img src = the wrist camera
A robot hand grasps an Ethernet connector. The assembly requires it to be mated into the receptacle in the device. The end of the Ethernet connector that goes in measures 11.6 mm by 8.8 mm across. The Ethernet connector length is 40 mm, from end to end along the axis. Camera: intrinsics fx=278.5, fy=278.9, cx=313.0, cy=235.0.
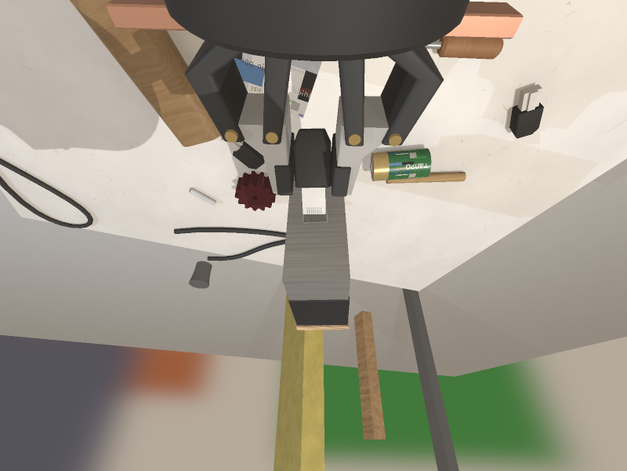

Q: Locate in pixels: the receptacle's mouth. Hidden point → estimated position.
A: (315, 216)
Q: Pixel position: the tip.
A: (314, 212)
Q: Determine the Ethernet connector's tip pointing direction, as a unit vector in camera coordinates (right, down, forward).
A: [0.03, 0.89, 0.45]
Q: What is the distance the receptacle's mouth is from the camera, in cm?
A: 15.2 cm
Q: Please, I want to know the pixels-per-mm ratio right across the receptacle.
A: 1.8
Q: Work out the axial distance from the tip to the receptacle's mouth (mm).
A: 6 mm
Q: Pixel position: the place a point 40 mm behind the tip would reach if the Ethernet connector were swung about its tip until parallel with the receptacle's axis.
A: (307, 147)
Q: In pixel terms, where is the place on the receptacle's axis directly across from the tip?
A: (314, 209)
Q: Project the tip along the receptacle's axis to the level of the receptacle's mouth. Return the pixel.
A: (315, 219)
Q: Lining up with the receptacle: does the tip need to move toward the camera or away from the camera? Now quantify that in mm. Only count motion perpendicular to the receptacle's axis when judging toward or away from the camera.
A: away, 2 mm
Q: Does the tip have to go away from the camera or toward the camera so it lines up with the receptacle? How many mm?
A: away, 2 mm
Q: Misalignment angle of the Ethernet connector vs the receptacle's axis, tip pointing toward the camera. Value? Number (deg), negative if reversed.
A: +27
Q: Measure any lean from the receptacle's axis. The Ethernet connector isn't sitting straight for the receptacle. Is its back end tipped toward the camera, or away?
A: Away
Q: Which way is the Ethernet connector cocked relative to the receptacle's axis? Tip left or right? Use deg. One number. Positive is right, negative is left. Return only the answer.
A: -4
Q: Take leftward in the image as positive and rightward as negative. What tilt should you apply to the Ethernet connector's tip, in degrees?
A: -4°
